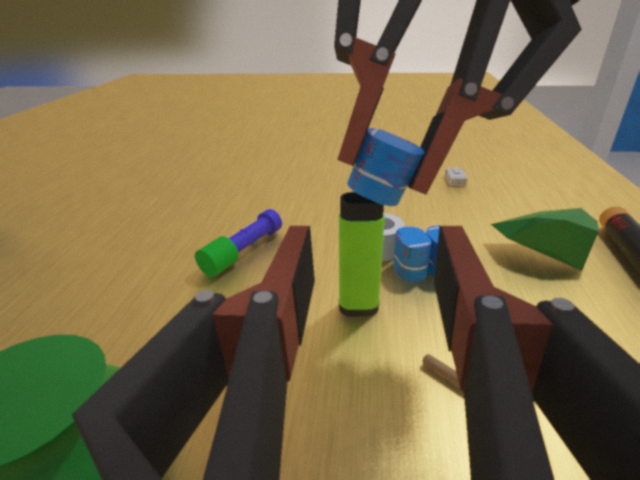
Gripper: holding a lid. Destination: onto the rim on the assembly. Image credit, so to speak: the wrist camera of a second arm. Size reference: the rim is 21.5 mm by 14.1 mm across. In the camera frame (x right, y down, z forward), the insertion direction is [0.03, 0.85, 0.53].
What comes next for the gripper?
Tilt the lid's back end 20° left, pivoting on its leading end. Roll it 19° counterclockwise, as seen from its back end. Move the lid 4.9 mm left and 8.7 mm away from the camera. Then guide it straight on.
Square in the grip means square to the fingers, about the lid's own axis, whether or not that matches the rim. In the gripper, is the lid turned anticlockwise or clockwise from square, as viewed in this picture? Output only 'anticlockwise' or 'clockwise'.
clockwise
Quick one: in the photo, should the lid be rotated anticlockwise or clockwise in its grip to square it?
It should be rotated anticlockwise in its grip.
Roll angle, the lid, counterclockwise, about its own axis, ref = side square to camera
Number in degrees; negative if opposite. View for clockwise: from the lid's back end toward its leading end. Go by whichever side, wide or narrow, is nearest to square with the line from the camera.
-2
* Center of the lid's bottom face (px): (372, 192)
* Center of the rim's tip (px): (362, 197)
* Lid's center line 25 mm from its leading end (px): (395, 141)
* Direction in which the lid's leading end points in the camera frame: [-0.31, 0.80, 0.51]
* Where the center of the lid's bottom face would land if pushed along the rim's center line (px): (372, 206)
